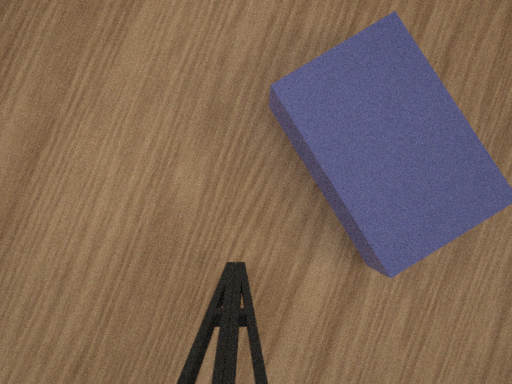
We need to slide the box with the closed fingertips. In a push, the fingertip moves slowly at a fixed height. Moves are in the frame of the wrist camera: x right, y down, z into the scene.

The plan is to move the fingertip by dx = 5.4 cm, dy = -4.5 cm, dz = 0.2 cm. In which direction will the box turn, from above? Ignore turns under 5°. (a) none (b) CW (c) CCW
a

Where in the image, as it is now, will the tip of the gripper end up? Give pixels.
[358, 164]
